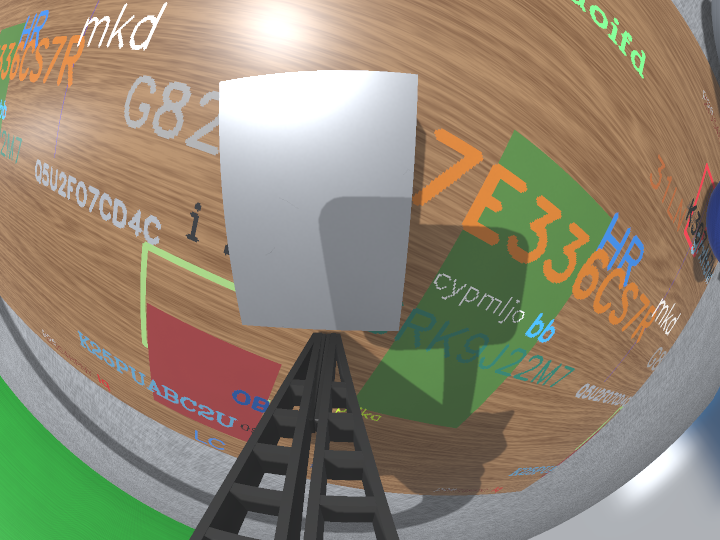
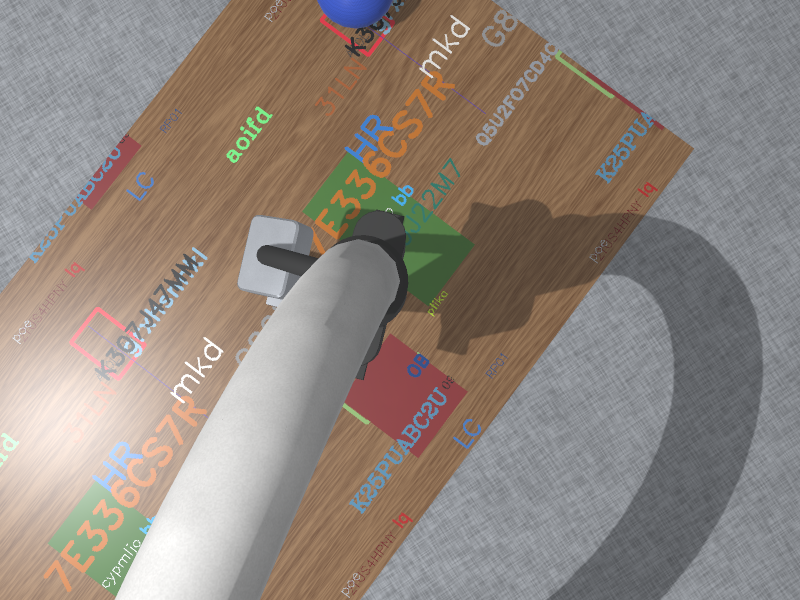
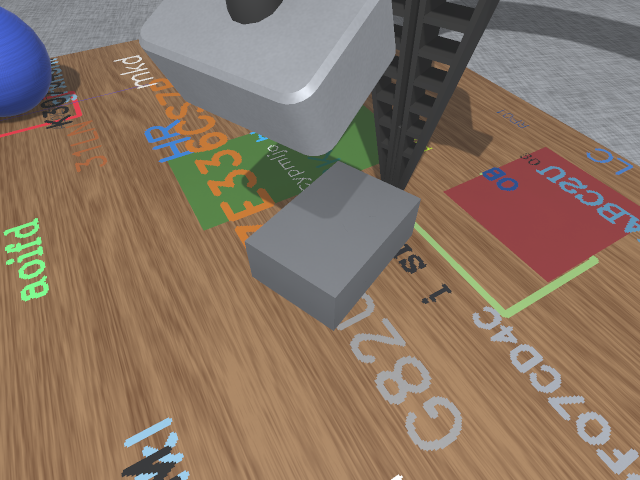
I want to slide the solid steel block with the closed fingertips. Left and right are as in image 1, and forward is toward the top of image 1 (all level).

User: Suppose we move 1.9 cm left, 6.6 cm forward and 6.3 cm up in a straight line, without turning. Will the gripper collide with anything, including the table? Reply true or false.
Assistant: true
